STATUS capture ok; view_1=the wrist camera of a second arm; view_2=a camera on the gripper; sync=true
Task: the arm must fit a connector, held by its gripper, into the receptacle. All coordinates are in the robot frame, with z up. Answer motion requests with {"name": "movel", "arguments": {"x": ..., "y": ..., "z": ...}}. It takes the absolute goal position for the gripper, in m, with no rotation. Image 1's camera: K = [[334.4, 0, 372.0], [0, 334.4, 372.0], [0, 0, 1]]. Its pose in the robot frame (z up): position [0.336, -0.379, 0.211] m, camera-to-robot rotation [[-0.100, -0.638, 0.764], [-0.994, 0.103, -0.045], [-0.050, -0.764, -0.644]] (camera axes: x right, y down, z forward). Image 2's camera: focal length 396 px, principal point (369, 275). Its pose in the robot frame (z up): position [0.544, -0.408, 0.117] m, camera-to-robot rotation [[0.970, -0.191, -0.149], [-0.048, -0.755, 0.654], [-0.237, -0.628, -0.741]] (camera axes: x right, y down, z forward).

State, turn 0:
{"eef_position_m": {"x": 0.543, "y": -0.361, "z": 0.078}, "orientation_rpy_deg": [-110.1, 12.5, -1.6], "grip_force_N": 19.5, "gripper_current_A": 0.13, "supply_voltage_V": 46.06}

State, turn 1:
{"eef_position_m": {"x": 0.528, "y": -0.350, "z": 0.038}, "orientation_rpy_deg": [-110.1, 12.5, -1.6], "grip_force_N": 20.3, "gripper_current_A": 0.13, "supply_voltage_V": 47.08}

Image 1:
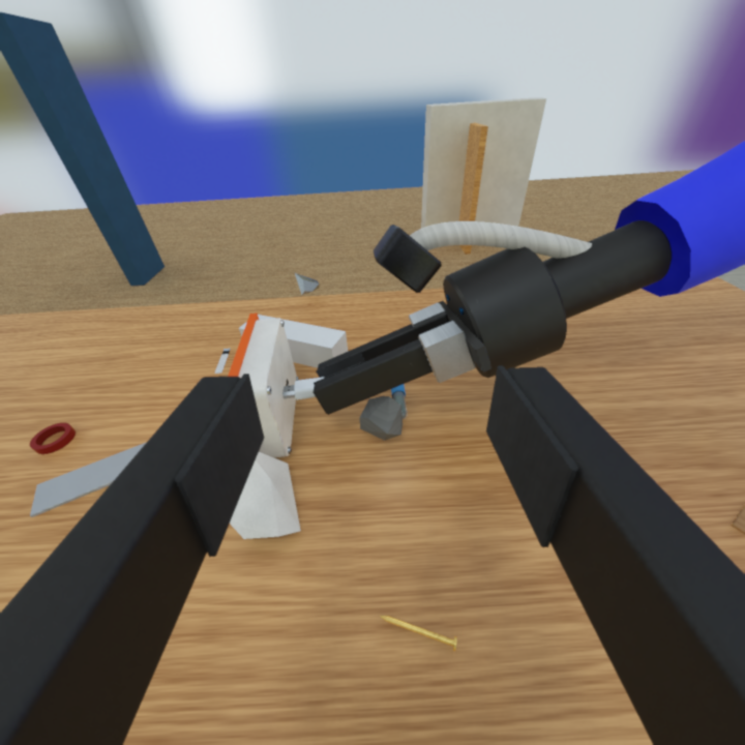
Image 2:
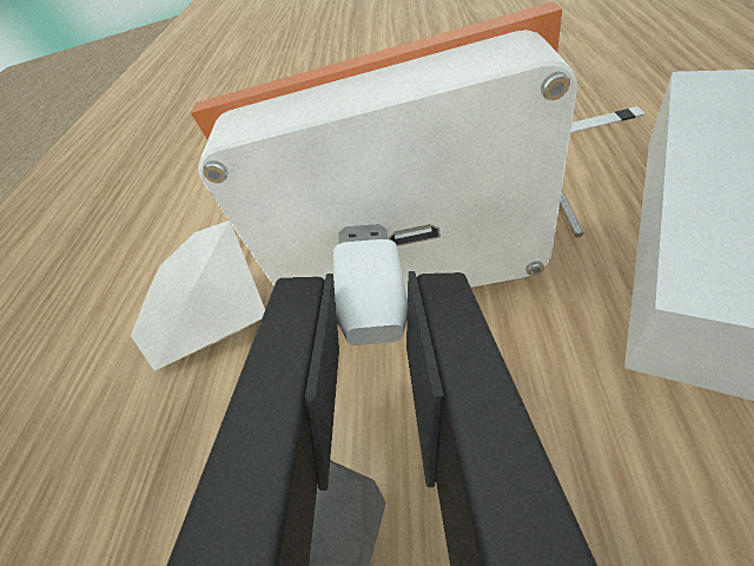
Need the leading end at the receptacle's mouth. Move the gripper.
{"name": "movel", "arguments": {"x": 0.542, "y": -0.350, "z": 0.031}}
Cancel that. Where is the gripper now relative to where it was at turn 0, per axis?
{"x": -0.015, "y": 0.011, "z": -0.040}
